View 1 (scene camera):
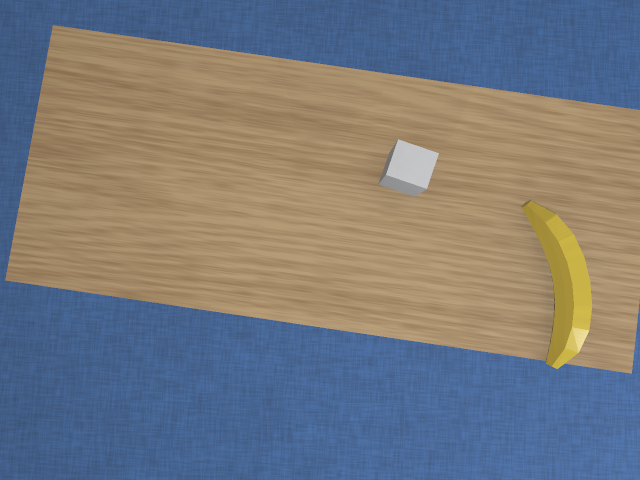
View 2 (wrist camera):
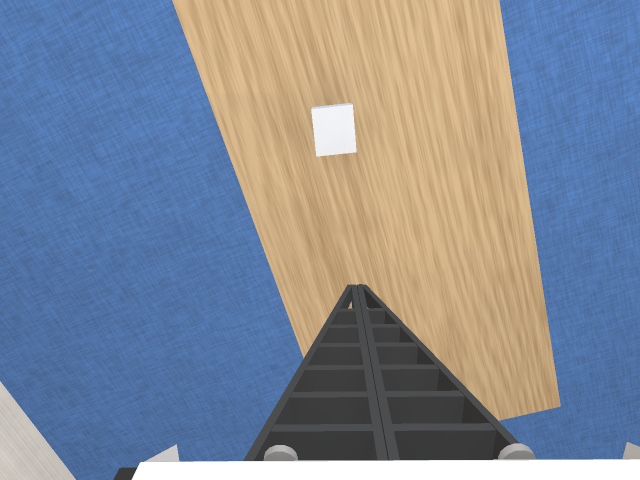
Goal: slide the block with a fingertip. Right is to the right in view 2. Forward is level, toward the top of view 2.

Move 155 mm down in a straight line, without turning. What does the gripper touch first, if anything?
Nothing
